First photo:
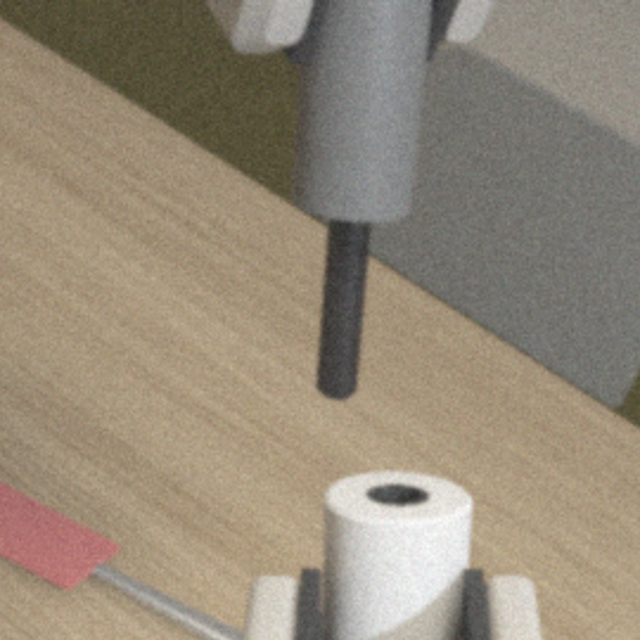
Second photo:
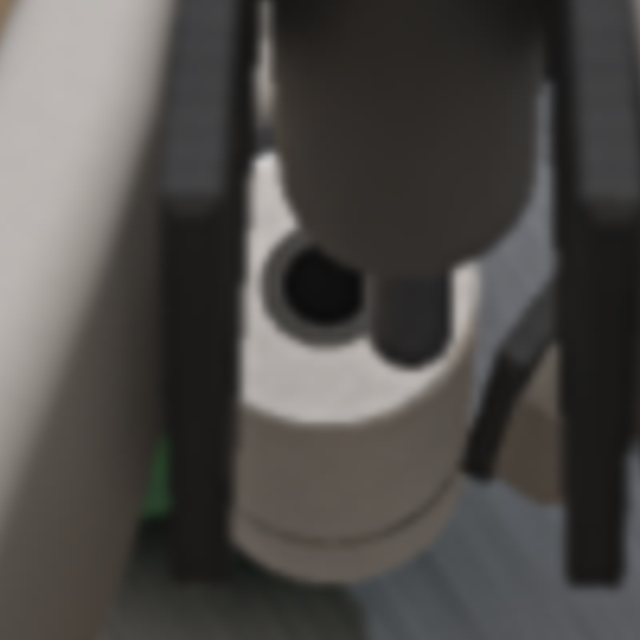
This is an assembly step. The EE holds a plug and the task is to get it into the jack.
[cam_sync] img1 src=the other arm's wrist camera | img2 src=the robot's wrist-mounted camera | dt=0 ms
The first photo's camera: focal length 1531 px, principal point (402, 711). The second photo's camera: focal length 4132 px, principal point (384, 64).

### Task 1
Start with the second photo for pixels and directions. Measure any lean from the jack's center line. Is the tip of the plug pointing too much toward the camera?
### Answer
Yes

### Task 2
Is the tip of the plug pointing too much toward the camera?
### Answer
Yes

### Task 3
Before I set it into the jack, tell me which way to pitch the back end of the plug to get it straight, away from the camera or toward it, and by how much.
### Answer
Toward the camera by 6°

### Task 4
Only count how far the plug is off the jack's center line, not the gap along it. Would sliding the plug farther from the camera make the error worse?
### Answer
No

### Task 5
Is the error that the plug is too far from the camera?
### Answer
No

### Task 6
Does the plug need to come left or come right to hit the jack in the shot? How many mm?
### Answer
Left, 4 mm
